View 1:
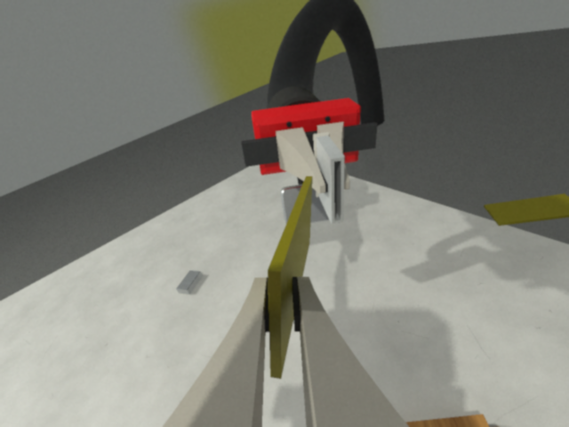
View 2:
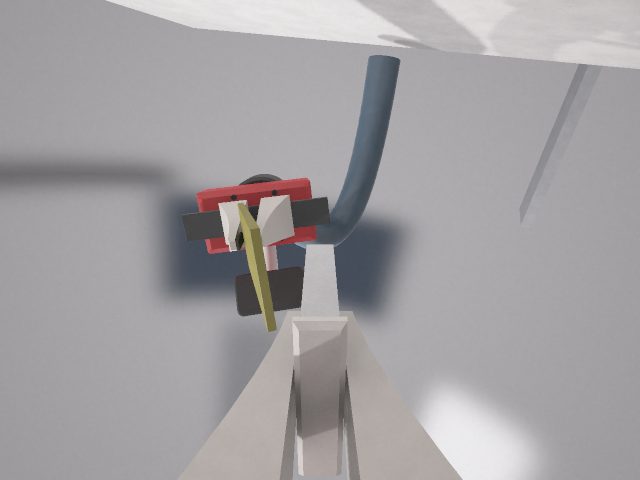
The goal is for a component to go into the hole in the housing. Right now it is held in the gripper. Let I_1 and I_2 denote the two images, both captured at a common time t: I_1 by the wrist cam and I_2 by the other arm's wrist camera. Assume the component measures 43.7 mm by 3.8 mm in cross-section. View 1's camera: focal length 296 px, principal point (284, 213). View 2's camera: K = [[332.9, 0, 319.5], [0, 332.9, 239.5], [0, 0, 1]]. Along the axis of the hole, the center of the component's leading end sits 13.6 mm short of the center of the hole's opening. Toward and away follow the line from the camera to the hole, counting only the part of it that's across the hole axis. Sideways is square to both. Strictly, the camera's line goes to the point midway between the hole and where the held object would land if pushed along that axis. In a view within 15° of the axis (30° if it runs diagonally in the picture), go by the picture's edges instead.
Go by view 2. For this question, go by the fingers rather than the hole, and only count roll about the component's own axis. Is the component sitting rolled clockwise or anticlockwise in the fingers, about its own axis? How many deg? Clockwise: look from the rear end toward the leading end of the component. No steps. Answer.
clockwise, 1°
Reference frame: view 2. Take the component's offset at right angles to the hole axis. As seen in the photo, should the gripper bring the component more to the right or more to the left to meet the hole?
It should bring it more to the right.
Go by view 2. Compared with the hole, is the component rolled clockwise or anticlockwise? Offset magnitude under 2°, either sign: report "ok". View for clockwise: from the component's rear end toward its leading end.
clockwise
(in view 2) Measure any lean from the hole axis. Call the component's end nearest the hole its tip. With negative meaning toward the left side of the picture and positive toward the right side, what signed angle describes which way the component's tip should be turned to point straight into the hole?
-14°
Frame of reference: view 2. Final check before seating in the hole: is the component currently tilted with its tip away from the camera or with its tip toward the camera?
It is tilted with its tip 14° toward the camera.
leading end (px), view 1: (308, 210)
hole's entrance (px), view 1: (337, 192)
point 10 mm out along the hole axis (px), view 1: (342, 200)
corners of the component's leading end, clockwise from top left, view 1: (306, 175), (312, 176), (309, 242), (303, 242)
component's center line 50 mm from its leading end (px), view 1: (296, 252)
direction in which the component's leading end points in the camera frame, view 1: [0.18, -0.39, 0.90]
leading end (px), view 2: (263, 282)
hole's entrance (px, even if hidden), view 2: (320, 305)
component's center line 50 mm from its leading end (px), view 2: (252, 252)
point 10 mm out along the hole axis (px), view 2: (320, 290)
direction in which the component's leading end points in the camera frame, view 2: [0.28, 0.21, -0.94]
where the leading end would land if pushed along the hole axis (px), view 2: (258, 302)
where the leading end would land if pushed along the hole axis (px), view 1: (304, 199)
